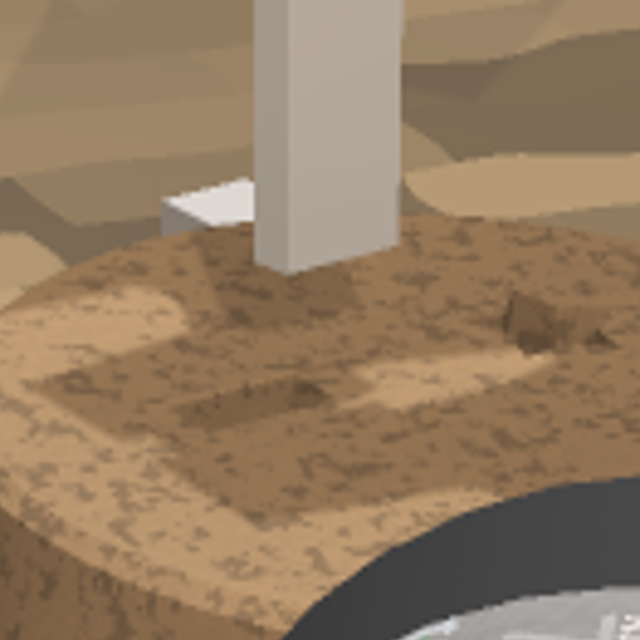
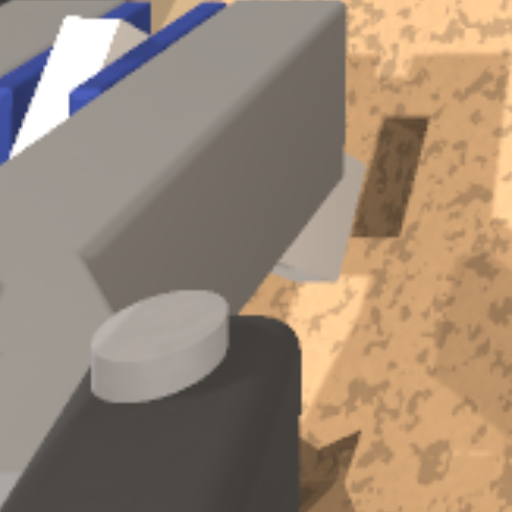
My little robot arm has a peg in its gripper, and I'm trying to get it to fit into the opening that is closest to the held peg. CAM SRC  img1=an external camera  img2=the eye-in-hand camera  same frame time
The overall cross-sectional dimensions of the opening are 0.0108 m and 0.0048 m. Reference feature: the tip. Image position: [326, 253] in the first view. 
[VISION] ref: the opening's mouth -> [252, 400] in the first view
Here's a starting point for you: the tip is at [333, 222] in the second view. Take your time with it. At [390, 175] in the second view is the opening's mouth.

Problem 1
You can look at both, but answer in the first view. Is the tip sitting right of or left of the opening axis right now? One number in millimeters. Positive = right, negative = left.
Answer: 4.1
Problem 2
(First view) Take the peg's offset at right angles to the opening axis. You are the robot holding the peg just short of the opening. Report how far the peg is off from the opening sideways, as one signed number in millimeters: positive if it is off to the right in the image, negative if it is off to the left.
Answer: +4.1 mm
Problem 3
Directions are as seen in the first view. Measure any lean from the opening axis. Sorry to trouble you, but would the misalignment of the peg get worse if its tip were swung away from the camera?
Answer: No
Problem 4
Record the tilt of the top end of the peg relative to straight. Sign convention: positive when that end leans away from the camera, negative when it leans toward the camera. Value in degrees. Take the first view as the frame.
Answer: 4°
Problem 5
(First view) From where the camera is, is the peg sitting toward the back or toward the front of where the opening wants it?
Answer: back
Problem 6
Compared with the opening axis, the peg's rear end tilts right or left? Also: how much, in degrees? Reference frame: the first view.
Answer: 4° left
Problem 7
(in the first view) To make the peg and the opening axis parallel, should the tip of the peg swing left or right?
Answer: left
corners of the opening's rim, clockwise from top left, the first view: [165, 404], [295, 371], [339, 396], [208, 430]
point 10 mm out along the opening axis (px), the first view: [262, 256]
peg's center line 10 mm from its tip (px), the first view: [327, 101]
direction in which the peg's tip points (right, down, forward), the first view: [0.00, 0.88, 0.48]
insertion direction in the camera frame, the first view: [-0.06, 0.84, 0.54]
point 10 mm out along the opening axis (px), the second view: [346, 154]
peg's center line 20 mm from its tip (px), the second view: [243, 180]
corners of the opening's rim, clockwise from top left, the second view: [383, 115], [428, 116], [398, 237], [350, 236]
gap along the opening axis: 9.0 mm
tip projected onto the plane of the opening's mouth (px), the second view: [375, 237]
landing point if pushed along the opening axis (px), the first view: [316, 382]
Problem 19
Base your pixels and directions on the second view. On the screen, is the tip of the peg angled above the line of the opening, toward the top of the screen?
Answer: No
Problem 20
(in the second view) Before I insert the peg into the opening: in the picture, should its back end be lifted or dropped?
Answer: Dropped
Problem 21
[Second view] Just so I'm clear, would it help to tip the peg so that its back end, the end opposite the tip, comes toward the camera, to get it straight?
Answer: No
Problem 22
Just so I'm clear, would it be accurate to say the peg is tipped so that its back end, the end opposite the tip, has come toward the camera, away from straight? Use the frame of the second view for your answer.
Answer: Yes
